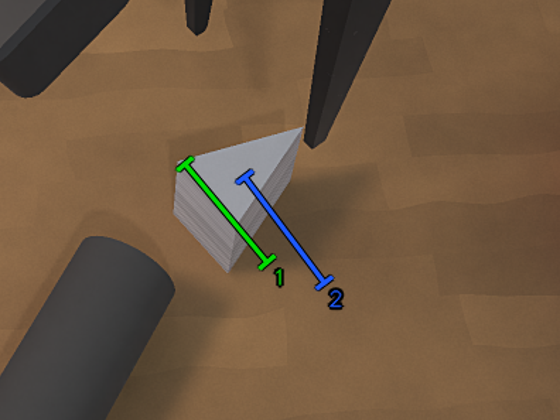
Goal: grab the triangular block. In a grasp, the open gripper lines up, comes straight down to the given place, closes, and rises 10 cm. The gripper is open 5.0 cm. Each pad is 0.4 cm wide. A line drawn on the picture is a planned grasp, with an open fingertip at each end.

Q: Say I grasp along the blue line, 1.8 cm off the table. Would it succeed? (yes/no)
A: no
